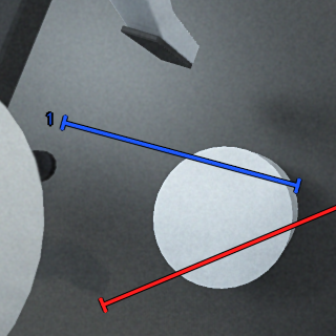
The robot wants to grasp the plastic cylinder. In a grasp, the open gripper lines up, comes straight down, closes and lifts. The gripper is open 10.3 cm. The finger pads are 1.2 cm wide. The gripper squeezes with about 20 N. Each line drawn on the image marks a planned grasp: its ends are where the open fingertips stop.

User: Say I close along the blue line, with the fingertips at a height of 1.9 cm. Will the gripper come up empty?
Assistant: Yes.
